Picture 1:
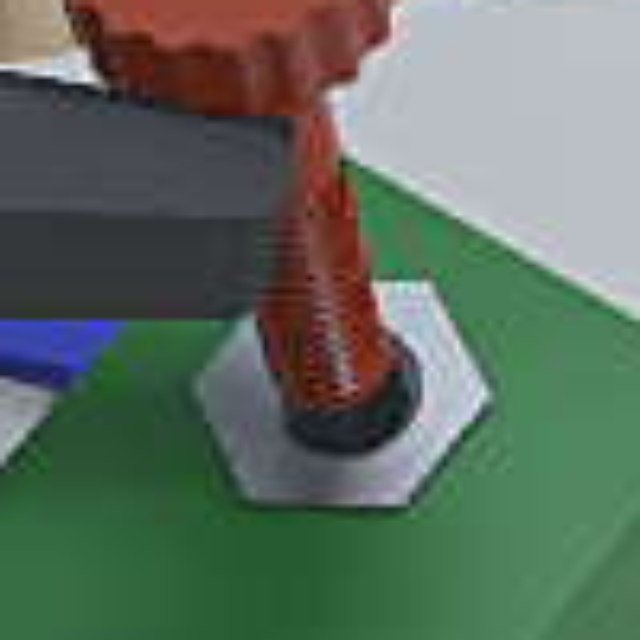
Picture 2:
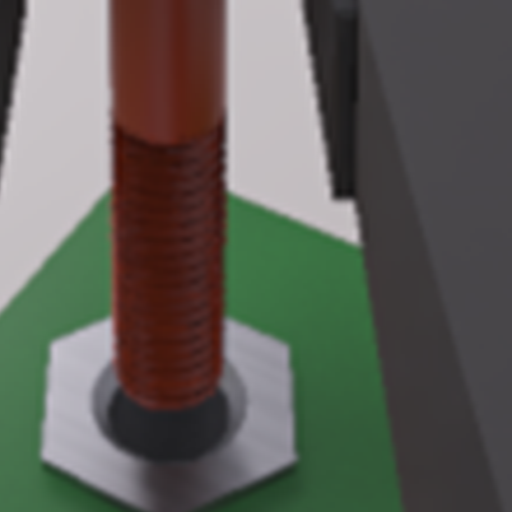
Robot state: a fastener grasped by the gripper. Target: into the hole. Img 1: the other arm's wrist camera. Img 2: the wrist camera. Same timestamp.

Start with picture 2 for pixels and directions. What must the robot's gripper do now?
It's lined up and straight, so guide it straight in.

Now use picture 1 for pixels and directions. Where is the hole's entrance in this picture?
(339, 390)

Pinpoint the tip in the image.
(328, 362)

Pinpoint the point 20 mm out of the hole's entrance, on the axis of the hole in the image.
(306, 256)

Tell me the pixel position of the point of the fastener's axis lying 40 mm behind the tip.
(256, 71)

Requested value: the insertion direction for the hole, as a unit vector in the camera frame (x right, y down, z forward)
[0.04, 0.46, 0.89]

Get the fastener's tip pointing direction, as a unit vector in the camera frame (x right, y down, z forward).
[0.04, 0.46, 0.89]

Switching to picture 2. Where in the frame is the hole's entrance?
(169, 400)

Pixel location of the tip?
(169, 367)

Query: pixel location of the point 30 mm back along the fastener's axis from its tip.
(168, 94)

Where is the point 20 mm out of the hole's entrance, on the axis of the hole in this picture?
(169, 226)

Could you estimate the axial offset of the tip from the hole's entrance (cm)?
0.4 cm

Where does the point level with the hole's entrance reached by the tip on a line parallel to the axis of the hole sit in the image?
(169, 403)

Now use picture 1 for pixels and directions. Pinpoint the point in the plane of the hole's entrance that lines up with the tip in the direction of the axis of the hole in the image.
(335, 389)
